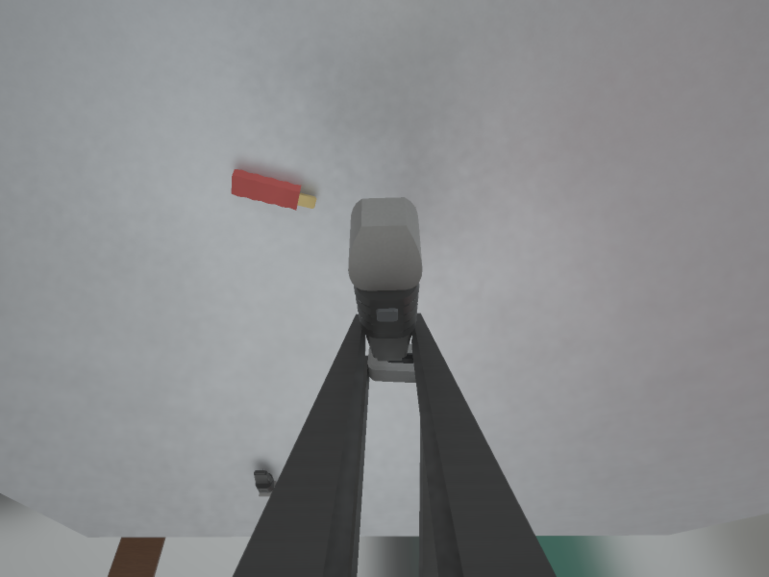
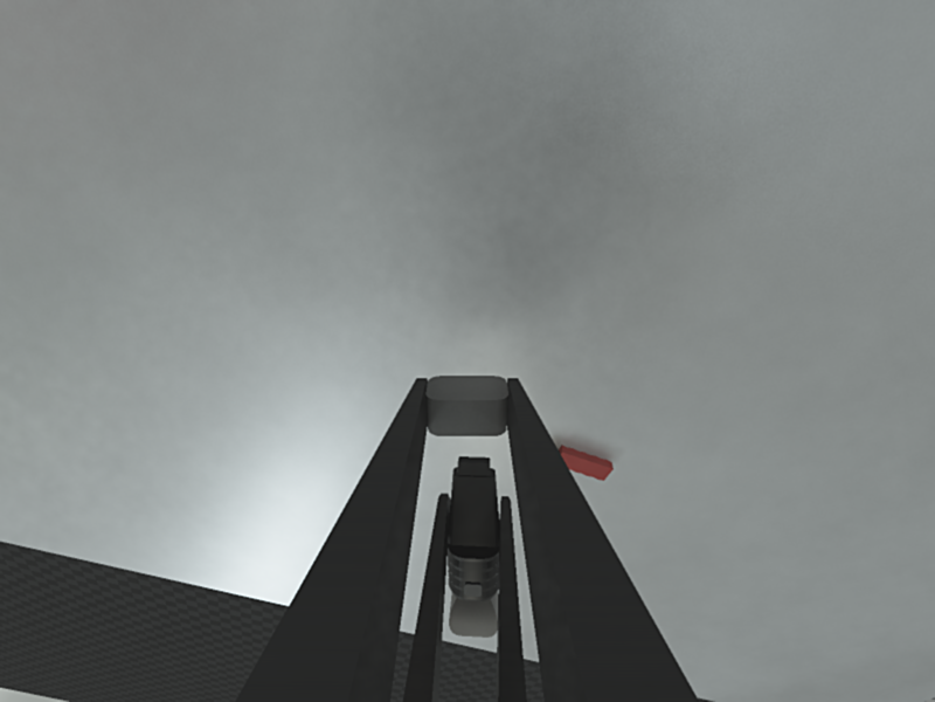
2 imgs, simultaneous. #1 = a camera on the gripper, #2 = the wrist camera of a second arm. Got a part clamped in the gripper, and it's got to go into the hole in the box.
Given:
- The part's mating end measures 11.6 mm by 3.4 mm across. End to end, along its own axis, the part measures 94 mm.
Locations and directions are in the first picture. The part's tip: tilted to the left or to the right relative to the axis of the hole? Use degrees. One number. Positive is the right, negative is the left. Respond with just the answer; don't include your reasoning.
0.5
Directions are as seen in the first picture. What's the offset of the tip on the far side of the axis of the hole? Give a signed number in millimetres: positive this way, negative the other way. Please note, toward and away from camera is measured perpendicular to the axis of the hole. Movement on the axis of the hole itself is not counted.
-5
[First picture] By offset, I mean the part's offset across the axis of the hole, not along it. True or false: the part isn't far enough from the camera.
True
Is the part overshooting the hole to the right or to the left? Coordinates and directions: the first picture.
left
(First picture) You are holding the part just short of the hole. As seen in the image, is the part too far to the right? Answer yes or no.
No
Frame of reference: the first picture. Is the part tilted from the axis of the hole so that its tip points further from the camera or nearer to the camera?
Further
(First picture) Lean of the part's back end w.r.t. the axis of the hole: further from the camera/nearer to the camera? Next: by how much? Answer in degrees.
Nearer, 1.9 degrees
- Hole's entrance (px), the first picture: (400, 357)
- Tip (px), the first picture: (389, 357)
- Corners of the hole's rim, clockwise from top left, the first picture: (388, 352), (414, 353), (413, 362), (387, 361)
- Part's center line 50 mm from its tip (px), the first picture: (387, 301)
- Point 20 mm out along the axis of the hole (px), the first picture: (401, 338)
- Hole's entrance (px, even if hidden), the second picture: (459, 427)
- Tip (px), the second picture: (474, 459)
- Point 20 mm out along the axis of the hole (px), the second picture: (459, 470)
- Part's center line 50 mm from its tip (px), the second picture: (474, 557)
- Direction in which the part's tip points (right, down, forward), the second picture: [-0.01, -0.89, -0.45]
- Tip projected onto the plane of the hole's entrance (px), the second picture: (474, 436)
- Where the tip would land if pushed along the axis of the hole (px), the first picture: (390, 366)
